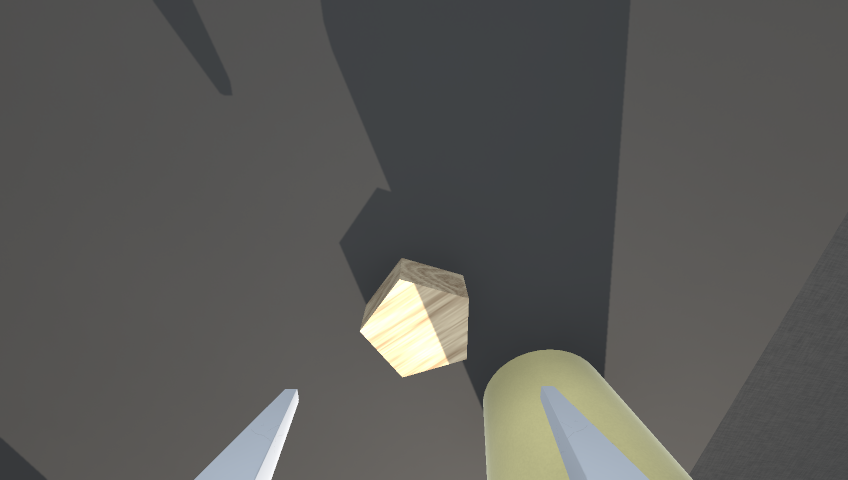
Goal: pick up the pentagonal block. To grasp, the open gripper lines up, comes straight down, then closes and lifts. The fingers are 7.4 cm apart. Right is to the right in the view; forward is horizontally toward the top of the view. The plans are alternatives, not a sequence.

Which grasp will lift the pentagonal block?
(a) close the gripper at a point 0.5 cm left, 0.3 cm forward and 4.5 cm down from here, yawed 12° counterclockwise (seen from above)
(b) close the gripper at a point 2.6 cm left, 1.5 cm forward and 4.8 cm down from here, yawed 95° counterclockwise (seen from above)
(a)

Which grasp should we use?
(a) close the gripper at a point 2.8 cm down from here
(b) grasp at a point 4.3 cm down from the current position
(b)

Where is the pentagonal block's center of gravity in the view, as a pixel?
(419, 316)

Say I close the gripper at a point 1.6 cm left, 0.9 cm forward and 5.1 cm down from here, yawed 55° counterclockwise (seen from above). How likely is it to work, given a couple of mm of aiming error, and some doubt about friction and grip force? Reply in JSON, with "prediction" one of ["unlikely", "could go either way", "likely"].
{"prediction": "likely"}

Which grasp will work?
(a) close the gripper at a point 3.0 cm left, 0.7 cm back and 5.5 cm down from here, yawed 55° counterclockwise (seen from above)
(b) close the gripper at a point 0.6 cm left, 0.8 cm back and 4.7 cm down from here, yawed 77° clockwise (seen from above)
(b)

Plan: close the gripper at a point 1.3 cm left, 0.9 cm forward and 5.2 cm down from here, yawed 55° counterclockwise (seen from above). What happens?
It's held firmly, and lifts cleanly.

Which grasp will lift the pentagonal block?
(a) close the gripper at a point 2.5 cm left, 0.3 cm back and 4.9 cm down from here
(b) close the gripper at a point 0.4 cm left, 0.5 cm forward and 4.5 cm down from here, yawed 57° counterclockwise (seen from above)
(b)
